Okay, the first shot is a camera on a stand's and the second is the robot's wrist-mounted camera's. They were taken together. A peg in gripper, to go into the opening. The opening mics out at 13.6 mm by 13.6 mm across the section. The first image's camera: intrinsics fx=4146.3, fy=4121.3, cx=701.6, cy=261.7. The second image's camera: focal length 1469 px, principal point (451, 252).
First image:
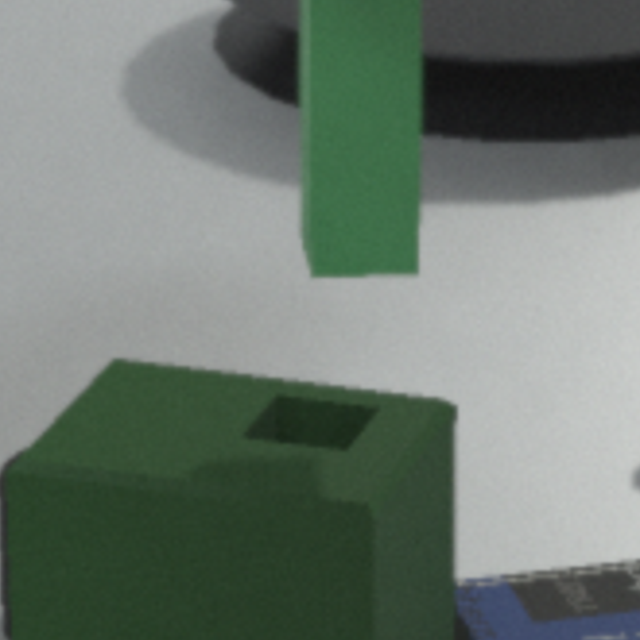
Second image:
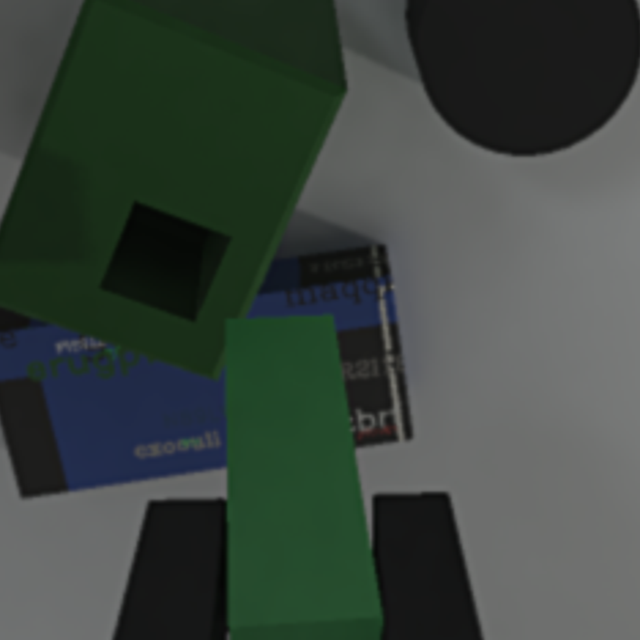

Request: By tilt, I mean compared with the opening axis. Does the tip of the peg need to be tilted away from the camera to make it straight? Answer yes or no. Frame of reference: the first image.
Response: yes
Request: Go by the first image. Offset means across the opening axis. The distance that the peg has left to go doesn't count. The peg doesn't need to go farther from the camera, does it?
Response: No, it doesn't.
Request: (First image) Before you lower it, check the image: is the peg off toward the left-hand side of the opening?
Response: No
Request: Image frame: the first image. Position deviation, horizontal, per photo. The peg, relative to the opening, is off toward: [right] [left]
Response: Right
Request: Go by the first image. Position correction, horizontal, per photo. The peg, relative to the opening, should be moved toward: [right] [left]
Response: Left
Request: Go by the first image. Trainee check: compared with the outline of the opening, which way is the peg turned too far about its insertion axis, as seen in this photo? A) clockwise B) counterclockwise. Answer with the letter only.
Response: B
